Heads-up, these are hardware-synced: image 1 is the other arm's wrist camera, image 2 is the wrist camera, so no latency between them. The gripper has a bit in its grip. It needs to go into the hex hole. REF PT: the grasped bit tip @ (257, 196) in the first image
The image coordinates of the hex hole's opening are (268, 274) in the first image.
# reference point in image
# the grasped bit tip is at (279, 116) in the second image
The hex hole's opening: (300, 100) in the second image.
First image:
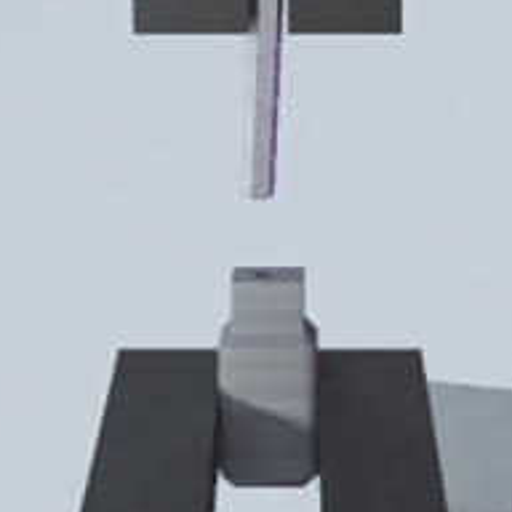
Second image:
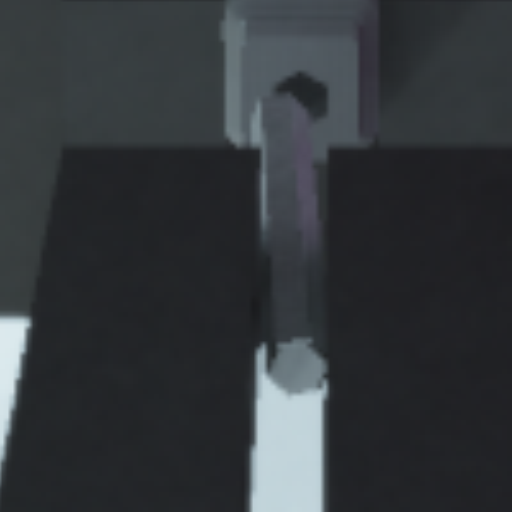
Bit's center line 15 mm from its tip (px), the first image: (262, 63)
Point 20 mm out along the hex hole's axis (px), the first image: (267, 95)
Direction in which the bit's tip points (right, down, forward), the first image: [-0.05, 0.92, 0.39]
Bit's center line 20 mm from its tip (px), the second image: (289, 249)
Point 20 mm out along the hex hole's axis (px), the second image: (295, 184)
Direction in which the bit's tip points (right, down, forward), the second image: [-0.04, -0.44, 0.90]
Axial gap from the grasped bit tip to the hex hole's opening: 9 mm
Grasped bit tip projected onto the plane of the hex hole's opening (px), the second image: (282, 82)
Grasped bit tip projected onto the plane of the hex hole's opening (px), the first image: (257, 272)

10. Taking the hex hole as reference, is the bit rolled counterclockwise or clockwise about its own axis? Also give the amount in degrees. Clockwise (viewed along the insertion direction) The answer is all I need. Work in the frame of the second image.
20 degrees clockwise

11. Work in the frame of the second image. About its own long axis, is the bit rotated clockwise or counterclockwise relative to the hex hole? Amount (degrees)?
20 degrees clockwise

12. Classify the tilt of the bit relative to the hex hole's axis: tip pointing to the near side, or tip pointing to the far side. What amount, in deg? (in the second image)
8 degrees to the near side

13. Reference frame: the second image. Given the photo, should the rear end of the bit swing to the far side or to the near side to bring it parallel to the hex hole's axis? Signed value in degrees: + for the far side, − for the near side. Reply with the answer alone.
-8

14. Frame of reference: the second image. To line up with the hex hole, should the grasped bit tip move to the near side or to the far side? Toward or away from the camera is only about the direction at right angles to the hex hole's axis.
Far side

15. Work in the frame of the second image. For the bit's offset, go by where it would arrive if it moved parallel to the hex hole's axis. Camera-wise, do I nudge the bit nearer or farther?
farther

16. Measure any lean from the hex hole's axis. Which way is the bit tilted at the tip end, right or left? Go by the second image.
Left

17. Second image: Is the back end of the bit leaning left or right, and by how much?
Right, 4°
